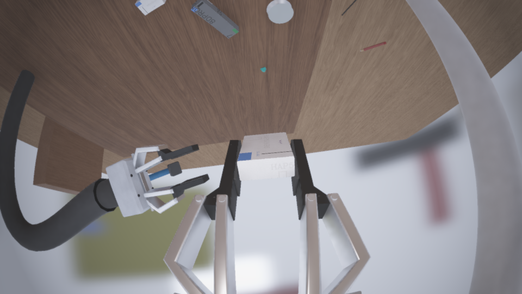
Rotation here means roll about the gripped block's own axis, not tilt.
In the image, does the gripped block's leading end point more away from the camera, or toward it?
away
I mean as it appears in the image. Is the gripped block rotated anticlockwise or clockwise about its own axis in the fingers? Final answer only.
anticlockwise
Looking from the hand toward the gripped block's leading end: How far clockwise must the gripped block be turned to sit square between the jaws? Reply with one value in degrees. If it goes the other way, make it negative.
5
